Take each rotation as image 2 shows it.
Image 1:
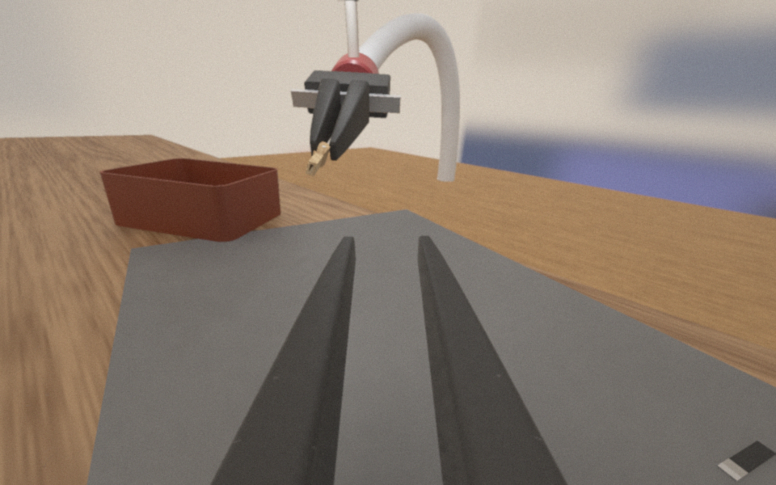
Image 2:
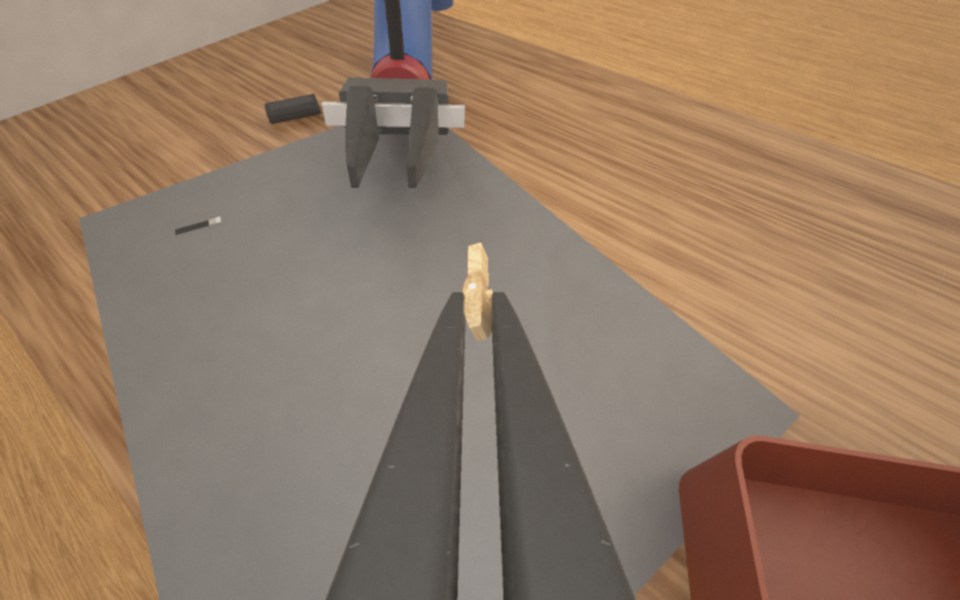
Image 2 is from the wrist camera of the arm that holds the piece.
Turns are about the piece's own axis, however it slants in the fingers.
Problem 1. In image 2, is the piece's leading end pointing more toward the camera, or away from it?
Away
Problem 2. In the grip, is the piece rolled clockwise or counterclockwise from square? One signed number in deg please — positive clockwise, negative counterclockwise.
-19
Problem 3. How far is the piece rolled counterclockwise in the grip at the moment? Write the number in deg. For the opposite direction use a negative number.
19
